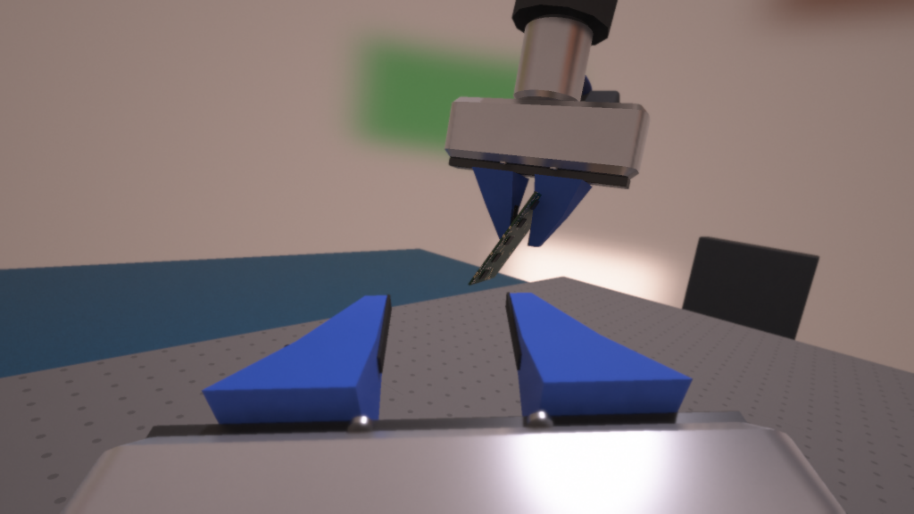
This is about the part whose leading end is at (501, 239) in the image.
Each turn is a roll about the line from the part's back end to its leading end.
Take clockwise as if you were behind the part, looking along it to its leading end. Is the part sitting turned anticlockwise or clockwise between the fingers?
anticlockwise
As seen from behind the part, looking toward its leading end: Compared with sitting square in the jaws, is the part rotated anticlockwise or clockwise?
anticlockwise
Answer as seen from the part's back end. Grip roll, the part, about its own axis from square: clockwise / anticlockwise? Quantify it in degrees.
anticlockwise, 26°
